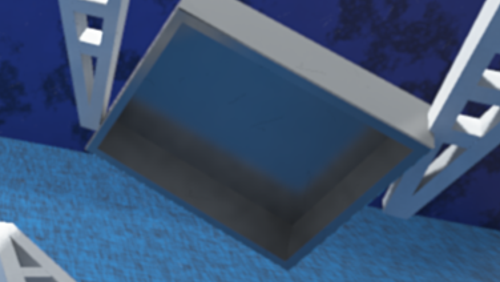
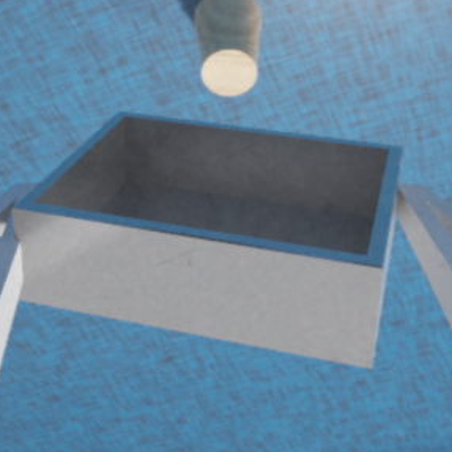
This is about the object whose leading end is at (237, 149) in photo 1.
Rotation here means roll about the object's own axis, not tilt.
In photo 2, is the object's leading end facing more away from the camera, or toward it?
Toward

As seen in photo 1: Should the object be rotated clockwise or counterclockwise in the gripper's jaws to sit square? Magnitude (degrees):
18° counterclockwise

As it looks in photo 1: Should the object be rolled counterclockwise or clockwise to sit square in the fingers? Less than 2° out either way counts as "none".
Counterclockwise
